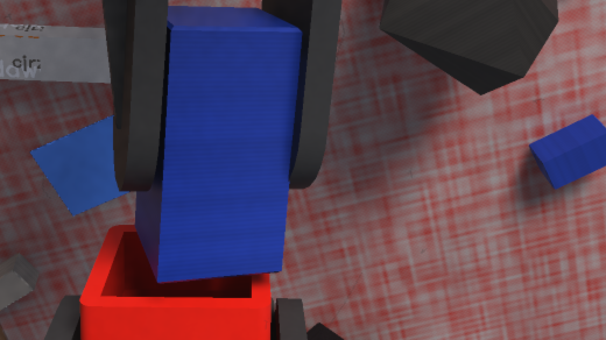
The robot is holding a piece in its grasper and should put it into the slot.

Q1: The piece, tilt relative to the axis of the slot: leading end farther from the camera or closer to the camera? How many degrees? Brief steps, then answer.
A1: Leading end at (204, 250)
30 mm back along its center line: (218, 46)
If it were straight, that would be at (206, 45)
The difference has a component of 0.3 px closer to the camera
At about 1.4 px/mm, that's 0.3 / 1.4 = 0.2 mm
Its rear end leans asin(0.2 / 30) = 0° that way
So: 0 degrees
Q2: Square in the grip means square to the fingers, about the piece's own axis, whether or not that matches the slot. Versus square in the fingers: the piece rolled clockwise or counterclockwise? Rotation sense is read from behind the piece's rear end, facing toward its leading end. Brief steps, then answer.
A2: Across its leading end, its midline runs from (148, 255) to (258, 246)
Square in the fingers, that would run from (147, 253) to (259, 247)
So it's rolled about 4° counterclockwise
So: counterclockwise
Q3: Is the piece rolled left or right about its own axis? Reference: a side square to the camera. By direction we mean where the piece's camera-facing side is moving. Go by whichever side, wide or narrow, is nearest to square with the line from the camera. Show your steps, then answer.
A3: Across its leading end, its midline runs from (148, 255) to (258, 246)
Square to the camera, that would run from (147, 247) to (261, 253)
So it's rolled about 16° right
So: right
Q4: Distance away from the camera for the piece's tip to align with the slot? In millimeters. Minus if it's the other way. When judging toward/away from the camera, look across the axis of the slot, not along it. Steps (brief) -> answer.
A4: Leading end at (204, 250), slot at (182, 262)
Gap along the axis ≈ 3.6 mm
Pushed straight in, it lands at (204, 273)
Its miss has a component of 11.9 px closer to the camera
Scale that way ≈ 3.23 px/mm
Offset = 11.9 / 3.23 = 3.7 mm
So: 3.7
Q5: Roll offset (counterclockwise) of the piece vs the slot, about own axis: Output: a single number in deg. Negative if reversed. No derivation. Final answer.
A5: 18
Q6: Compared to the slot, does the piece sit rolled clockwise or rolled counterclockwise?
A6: counterclockwise
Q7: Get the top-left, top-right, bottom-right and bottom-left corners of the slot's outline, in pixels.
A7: (123, 231), (250, 233), (251, 298), (100, 296)
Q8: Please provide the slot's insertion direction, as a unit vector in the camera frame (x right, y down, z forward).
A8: [-0.02, 0.98, 0.18]
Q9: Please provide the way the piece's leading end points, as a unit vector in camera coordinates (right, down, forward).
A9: [-0.07, 0.98, 0.18]
